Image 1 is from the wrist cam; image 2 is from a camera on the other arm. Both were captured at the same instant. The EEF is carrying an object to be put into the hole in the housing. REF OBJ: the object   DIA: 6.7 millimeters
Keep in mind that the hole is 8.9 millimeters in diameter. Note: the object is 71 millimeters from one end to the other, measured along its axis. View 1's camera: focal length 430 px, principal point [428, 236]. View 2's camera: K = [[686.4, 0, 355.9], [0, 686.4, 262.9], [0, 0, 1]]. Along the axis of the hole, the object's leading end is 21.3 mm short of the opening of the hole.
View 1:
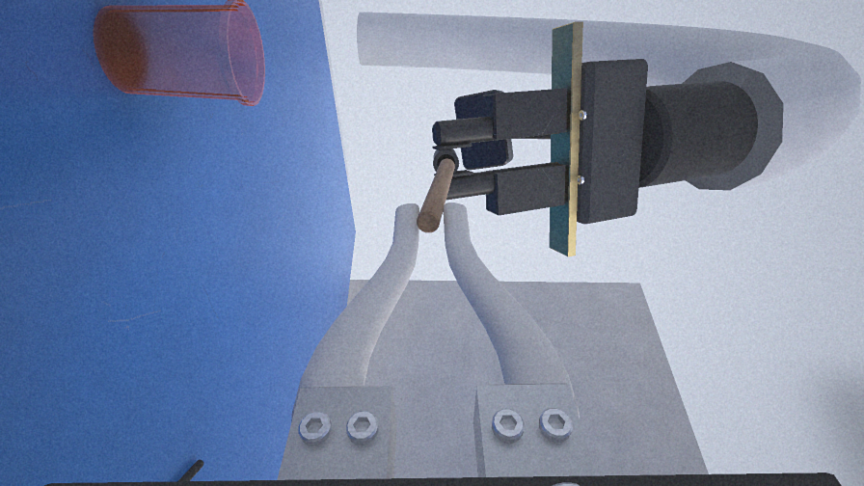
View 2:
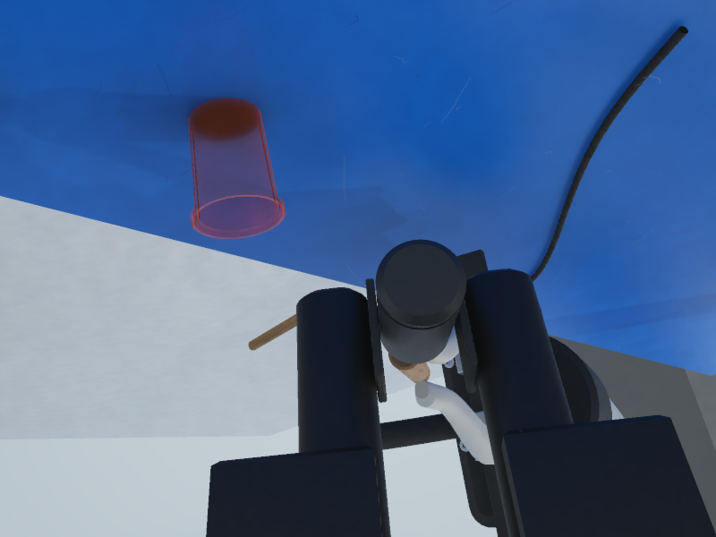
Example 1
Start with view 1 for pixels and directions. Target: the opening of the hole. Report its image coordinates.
[446, 163]
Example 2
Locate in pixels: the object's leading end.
[447, 166]
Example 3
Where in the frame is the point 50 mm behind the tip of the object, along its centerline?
[435, 200]
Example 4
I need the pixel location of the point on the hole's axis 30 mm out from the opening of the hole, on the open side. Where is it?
[447, 172]
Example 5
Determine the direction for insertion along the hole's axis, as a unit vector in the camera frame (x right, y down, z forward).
[0.02, -0.28, 0.96]
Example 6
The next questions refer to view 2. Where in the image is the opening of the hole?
[414, 328]
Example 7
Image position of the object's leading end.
[404, 353]
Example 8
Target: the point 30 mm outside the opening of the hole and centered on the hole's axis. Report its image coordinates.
[410, 360]
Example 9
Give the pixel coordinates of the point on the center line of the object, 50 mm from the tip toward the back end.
[416, 368]
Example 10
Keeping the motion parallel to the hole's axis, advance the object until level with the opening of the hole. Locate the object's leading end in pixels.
[406, 330]
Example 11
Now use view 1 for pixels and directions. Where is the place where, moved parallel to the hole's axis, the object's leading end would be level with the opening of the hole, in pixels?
[446, 160]
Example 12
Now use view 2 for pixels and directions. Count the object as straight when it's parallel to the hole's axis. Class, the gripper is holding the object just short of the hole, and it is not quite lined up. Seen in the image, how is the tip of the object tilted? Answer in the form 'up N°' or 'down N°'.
down 7°
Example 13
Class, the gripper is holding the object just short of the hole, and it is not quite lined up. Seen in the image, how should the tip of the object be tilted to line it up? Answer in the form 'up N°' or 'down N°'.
up 7°
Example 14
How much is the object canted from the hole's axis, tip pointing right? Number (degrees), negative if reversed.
-5
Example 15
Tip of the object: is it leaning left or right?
Left.
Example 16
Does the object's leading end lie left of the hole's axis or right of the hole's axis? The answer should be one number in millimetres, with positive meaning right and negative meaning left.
-1.4
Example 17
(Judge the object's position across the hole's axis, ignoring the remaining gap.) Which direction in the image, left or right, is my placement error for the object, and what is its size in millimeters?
Left, 1.4 mm
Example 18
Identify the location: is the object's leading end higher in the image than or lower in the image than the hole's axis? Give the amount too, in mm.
Lower, 0.3 mm
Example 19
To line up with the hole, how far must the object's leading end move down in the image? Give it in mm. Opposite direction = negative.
-0.3
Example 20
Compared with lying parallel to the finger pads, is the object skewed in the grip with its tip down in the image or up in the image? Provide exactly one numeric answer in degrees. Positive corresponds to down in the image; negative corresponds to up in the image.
7
